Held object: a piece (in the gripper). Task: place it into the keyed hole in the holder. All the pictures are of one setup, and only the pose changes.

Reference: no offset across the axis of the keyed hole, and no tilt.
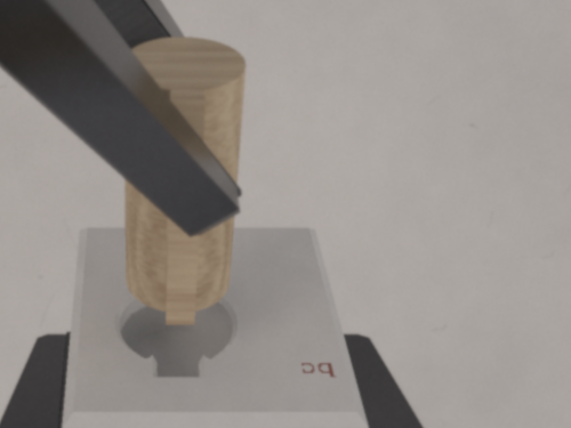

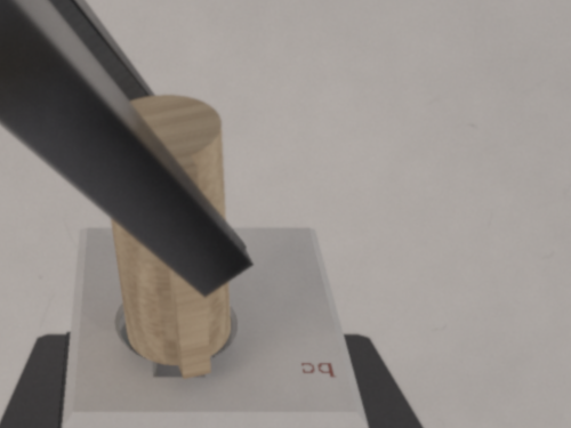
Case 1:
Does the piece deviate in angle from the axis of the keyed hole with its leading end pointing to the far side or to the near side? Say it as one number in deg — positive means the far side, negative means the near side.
3

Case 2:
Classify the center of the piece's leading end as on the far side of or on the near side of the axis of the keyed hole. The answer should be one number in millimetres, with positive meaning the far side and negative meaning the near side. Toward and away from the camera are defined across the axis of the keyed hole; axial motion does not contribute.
-3.9

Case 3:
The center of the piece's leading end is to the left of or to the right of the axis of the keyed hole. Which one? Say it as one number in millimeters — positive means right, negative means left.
0.4

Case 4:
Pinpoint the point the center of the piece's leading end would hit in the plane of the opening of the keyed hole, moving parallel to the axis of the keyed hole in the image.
(178, 340)

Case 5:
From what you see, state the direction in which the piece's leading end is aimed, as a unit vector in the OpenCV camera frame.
[0.10, 0.78, 0.62]

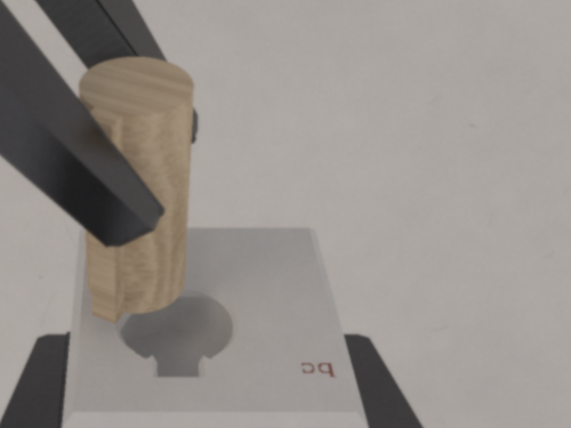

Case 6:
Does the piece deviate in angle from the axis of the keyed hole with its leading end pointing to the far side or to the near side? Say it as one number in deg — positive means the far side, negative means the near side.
3

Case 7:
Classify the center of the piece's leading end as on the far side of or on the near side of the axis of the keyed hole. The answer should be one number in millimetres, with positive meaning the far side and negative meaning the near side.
5.8

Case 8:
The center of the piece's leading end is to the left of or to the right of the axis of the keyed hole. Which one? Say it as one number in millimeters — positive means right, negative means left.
-5.9

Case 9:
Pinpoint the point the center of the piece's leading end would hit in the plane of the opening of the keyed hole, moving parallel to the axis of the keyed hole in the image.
(135, 294)

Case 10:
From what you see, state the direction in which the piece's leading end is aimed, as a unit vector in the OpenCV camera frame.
[0.00, 0.78, 0.63]

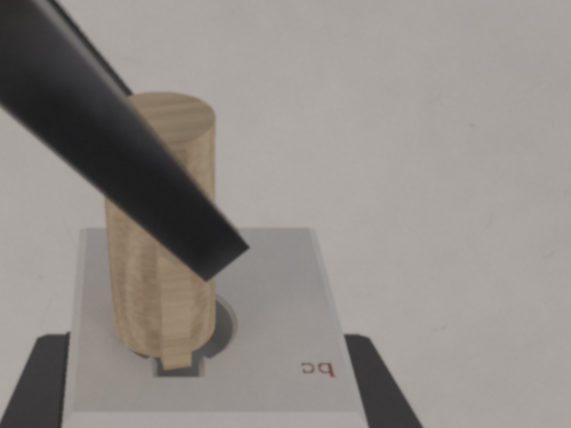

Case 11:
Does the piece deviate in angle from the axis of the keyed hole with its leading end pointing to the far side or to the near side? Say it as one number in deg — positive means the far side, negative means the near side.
-1

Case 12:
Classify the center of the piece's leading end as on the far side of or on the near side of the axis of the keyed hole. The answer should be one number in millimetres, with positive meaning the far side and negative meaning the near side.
-1.2

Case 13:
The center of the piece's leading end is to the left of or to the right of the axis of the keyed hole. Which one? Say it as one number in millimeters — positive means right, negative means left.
-1.7

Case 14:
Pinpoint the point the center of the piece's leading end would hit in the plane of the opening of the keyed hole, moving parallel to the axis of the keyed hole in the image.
(164, 326)

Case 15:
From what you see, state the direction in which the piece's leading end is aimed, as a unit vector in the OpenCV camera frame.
[0.05, 0.83, 0.56]

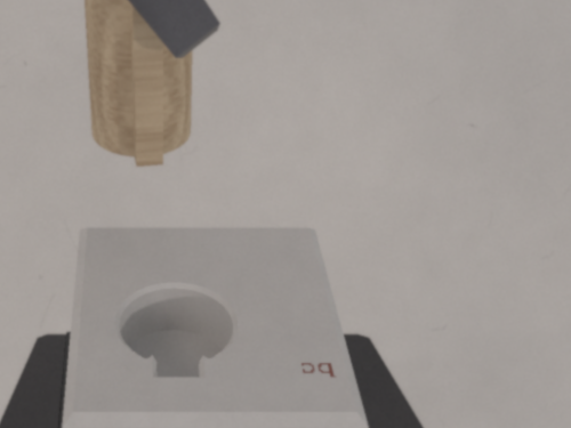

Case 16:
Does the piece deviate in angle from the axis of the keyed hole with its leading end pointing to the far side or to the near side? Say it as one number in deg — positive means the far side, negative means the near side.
1

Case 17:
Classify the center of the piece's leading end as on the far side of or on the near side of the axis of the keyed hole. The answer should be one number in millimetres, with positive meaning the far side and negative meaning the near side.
16.9

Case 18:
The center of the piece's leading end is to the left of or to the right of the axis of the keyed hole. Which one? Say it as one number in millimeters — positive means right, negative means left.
-5.5

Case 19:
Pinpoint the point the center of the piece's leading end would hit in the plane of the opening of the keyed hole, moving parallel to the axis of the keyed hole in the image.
(141, 249)

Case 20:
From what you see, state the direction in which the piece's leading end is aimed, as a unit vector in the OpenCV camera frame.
[0.02, 0.80, 0.59]

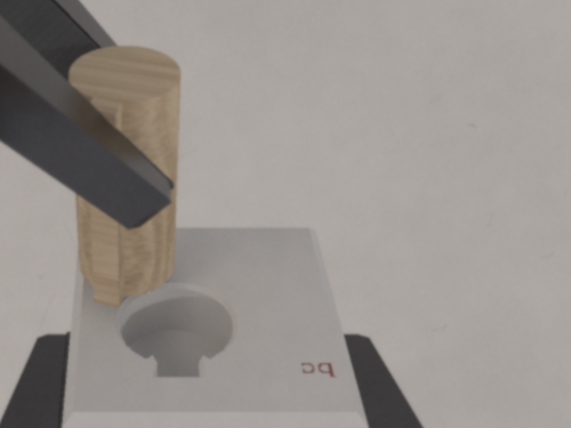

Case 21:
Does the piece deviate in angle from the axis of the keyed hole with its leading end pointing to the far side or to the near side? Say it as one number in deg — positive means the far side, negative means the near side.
4

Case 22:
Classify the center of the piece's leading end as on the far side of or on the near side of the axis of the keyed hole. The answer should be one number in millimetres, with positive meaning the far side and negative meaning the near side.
10.0

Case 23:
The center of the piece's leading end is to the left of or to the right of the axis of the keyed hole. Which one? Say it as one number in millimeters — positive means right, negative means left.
-7.3

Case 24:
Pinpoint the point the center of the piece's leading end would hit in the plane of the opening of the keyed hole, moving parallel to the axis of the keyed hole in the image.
(126, 276)

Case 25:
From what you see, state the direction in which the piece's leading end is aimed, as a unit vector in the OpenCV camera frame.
[0.00, 0.77, 0.63]

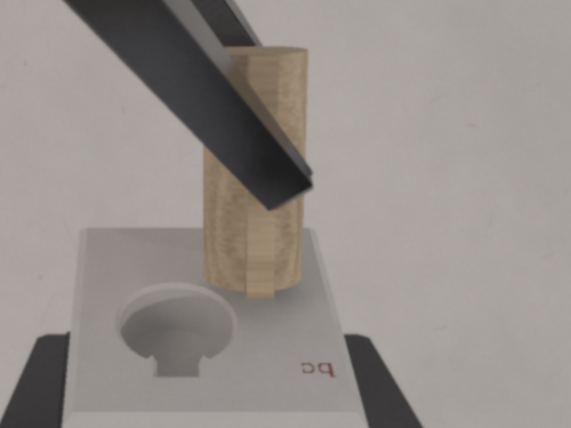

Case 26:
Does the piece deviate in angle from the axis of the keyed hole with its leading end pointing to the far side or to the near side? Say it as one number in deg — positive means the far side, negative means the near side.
-20

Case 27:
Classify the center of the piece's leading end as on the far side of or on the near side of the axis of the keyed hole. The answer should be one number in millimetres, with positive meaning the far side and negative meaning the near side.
7.7

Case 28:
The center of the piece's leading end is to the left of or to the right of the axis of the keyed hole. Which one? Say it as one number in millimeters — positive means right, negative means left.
10.5

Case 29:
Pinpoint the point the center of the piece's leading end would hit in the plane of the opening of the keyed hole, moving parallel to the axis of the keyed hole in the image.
(250, 292)

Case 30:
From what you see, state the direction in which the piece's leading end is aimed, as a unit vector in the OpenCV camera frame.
[0.02, 0.96, 0.26]

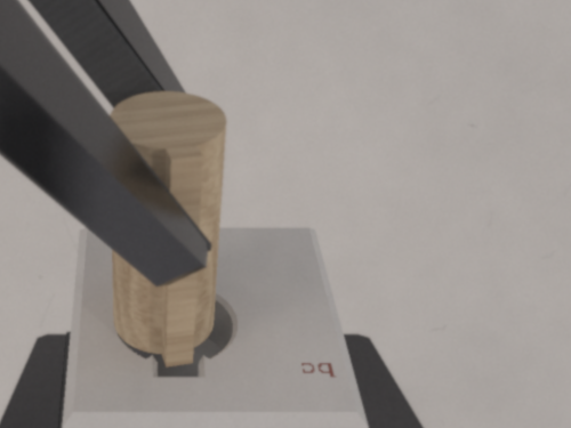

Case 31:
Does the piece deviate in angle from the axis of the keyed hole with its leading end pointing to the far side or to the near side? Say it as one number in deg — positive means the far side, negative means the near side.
0

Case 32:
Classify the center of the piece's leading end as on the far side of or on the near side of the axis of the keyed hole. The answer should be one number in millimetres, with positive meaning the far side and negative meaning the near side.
0.0

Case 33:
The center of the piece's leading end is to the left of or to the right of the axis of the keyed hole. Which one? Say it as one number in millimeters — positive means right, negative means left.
-1.8

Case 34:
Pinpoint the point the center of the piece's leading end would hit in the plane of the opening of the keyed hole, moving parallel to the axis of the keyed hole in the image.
(163, 320)

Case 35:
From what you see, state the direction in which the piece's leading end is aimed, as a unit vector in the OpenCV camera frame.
[0.00, 0.81, 0.58]
